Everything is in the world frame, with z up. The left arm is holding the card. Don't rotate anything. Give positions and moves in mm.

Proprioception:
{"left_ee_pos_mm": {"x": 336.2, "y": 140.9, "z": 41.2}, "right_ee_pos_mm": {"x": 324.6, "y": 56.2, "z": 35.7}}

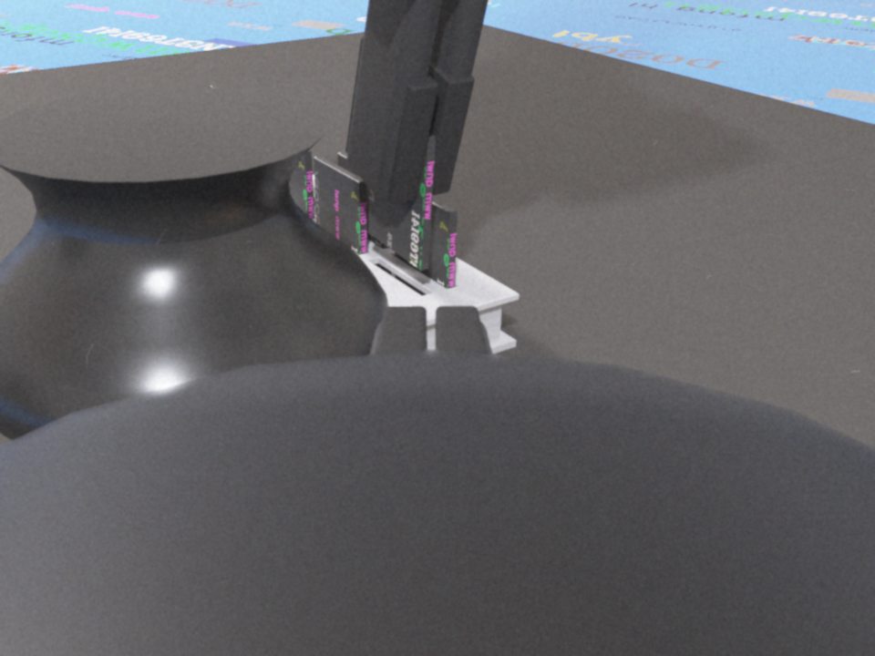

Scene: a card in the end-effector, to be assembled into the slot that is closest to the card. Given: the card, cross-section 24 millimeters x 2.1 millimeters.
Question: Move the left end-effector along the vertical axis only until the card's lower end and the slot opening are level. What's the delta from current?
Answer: {"x": 0.0, "y": 0.0, "z": -7.3}

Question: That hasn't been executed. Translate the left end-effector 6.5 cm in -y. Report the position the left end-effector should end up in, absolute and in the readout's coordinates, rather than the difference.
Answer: {"x": 336.2, "y": 75.9, "z": 41.2}
